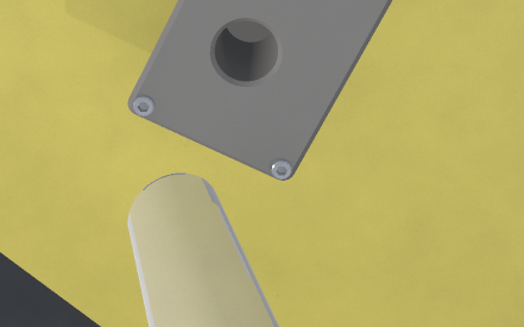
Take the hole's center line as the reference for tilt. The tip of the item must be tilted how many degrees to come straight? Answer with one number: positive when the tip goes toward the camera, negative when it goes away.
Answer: +4°
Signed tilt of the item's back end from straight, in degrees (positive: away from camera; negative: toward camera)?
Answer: -4°
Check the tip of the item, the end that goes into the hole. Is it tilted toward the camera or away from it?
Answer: Away from it
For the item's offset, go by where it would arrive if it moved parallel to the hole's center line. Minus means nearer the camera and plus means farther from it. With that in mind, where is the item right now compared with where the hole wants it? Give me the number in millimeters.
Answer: +2 mm
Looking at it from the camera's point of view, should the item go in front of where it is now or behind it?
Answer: front
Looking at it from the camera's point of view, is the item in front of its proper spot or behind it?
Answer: behind
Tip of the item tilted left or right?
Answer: Left
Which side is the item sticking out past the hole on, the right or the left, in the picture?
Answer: left
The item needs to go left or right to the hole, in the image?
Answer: Right
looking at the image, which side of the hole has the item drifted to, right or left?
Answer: left
